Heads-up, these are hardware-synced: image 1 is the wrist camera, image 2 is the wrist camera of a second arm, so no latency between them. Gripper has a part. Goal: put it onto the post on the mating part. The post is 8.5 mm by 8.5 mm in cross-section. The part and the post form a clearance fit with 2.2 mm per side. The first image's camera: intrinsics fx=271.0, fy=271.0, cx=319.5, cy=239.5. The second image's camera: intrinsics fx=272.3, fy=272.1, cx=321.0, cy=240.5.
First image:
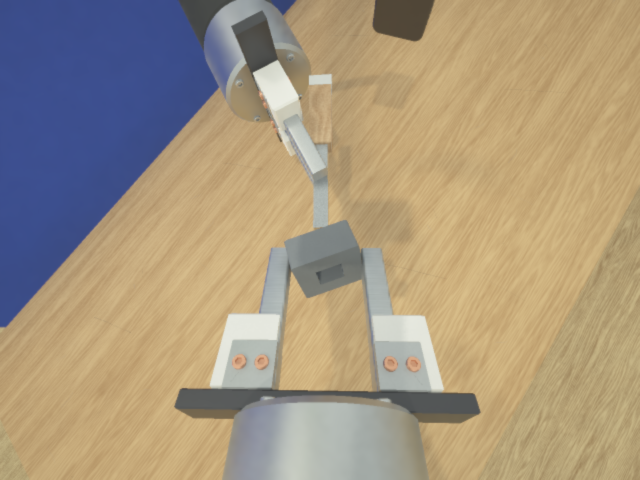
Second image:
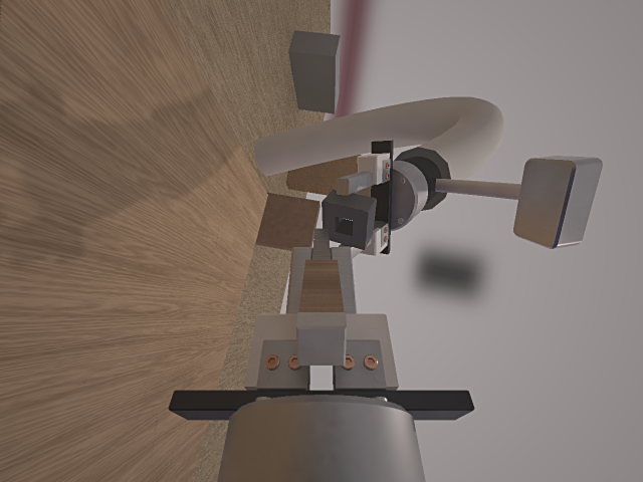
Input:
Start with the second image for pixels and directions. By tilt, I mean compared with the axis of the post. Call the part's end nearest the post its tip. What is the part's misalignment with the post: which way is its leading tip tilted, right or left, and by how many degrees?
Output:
Left, 28.4 degrees
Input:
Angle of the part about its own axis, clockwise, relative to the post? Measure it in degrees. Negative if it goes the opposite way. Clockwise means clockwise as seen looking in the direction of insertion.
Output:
-2.6
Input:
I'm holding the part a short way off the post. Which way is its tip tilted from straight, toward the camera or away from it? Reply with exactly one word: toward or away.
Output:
away
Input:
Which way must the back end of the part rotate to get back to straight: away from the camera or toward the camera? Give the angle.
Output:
Away from the camera, 16.3°
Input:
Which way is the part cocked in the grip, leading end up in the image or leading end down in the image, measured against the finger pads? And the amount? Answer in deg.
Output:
Down, 16.8°
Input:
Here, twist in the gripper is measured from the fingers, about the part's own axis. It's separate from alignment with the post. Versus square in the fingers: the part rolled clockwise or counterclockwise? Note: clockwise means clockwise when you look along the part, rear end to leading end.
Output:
Counterclockwise
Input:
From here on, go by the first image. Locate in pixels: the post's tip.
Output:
(321, 228)
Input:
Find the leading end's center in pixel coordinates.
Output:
(321, 248)
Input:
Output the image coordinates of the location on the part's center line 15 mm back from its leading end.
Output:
(329, 271)
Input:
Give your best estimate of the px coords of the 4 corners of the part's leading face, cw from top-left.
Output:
(283, 240), (346, 218), (352, 254), (299, 272)
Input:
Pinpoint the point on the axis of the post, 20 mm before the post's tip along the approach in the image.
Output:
(321, 262)
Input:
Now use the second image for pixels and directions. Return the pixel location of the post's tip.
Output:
(321, 234)
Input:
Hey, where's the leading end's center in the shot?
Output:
(343, 226)
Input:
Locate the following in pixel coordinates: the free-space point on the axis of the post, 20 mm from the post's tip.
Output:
(321, 225)
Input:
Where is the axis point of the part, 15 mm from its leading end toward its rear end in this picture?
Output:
(351, 214)
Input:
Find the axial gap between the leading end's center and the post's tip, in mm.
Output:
13.6 mm
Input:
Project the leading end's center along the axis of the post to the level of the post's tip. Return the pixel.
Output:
(345, 233)
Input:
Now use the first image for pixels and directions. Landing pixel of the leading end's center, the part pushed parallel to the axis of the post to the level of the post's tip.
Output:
(321, 222)
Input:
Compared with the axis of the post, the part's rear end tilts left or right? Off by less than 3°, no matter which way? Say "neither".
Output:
Right
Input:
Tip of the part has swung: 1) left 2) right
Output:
1
